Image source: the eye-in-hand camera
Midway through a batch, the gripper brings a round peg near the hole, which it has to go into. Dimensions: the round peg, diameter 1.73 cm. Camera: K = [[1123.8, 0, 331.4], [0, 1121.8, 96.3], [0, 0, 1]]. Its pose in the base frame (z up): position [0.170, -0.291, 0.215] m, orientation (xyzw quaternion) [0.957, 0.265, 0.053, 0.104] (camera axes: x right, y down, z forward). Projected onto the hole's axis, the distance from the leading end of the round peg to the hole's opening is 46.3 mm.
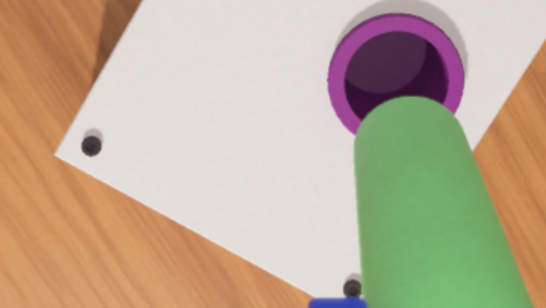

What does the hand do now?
Tilt the round peg's back end 2.6° to the right, pivoting on its tip. Move the round peg 2.8 mm to the right. Then push it straight in.
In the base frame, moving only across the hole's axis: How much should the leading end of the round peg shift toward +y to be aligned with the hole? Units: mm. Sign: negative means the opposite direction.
1.4
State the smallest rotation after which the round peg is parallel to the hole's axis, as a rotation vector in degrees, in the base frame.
[-3, 1, 0]
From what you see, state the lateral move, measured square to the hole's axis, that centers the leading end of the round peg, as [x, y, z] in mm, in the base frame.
[2.5, 1.4, 0.0]
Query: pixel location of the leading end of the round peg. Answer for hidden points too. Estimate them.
(409, 147)
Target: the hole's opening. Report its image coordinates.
(396, 82)
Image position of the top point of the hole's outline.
(397, 30)
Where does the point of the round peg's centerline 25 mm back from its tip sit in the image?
(422, 205)
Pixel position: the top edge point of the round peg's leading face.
(410, 105)
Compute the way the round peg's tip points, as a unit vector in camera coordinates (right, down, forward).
[0.00, -0.26, 0.97]
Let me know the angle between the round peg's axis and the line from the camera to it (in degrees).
18.2
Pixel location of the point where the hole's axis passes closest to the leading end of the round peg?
(427, 148)
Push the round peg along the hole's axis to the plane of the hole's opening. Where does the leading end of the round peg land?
(381, 82)
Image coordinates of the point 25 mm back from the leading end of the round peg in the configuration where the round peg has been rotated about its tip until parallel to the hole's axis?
(431, 199)
